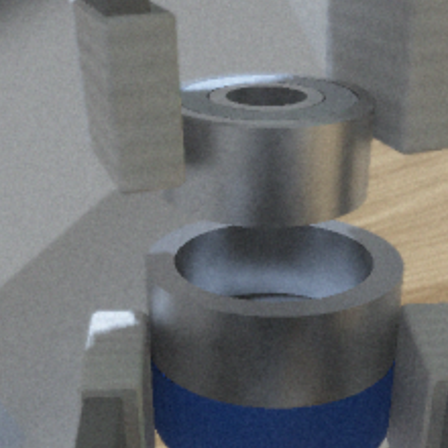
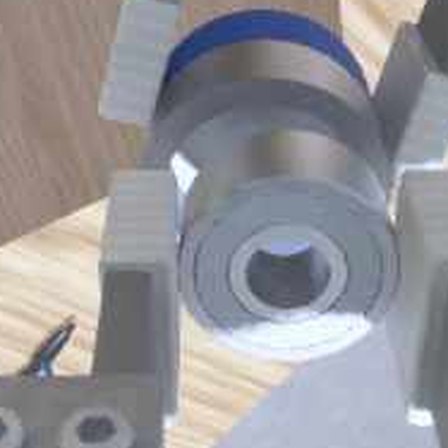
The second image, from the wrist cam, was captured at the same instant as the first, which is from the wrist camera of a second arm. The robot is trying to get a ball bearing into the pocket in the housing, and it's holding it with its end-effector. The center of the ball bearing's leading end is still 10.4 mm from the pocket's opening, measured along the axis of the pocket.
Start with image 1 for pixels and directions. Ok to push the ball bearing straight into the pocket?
Not yet. Shift the ball bearing 1.3 mm right and 2.8 mm to the far side. Then slide it straight in.
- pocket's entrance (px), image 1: [273, 258]
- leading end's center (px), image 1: [263, 188]
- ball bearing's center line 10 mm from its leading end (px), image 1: [265, 105]
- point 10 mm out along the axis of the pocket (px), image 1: [274, 183]
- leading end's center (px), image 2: [284, 222]
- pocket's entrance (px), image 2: [263, 193]
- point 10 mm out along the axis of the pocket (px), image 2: [265, 235]
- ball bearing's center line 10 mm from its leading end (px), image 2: [287, 268]
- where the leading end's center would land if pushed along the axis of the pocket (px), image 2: [280, 179]
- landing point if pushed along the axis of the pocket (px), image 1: [262, 266]
